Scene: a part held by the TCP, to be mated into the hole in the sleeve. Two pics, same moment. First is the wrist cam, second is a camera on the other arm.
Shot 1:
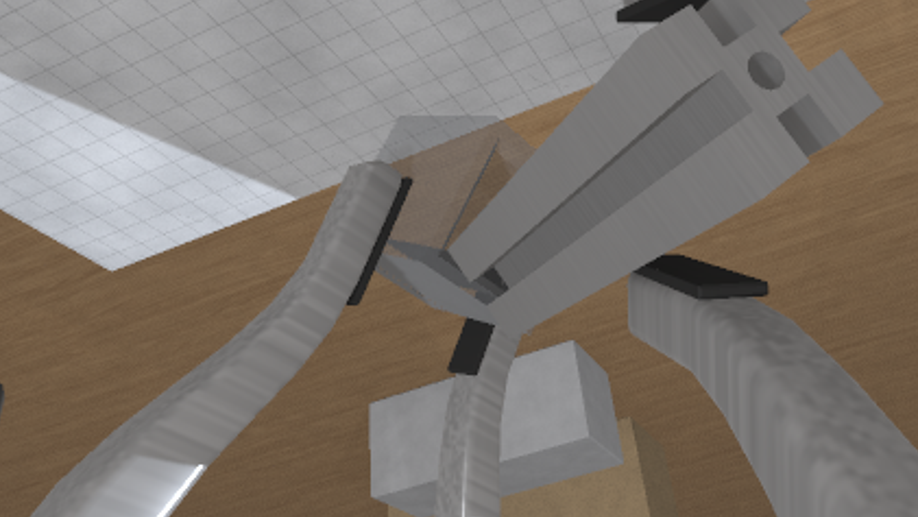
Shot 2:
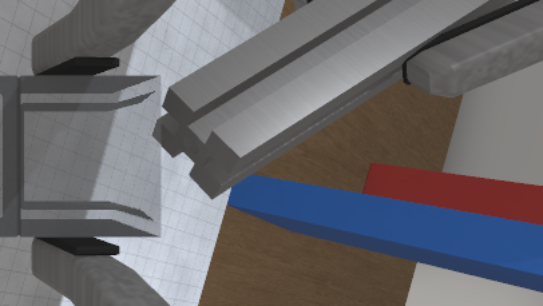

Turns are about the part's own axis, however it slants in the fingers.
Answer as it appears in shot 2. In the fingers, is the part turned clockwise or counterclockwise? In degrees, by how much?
Clockwise, 29 deg

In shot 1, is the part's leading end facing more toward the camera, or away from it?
Away

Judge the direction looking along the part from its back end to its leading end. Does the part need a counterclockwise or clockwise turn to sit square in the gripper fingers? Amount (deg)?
Clockwise, 29 deg

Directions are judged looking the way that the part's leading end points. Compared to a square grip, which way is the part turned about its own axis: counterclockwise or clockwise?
Counterclockwise
